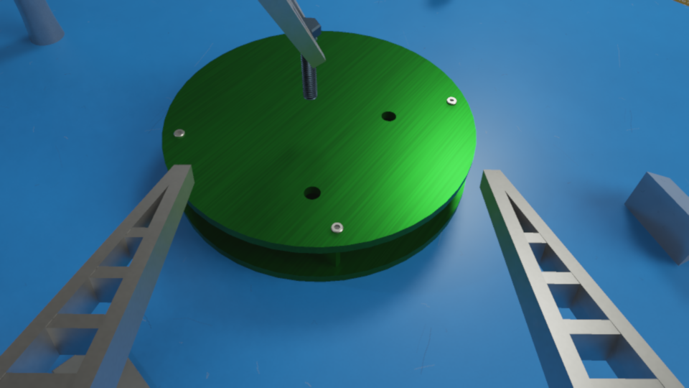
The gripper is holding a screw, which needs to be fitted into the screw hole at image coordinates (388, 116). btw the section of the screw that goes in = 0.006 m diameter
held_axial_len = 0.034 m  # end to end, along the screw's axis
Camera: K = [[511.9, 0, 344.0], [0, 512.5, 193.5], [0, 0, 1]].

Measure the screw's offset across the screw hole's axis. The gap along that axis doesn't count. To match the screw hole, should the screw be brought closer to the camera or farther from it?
Farther
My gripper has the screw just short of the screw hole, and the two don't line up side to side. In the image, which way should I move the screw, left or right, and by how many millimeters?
Right, 34.9 mm
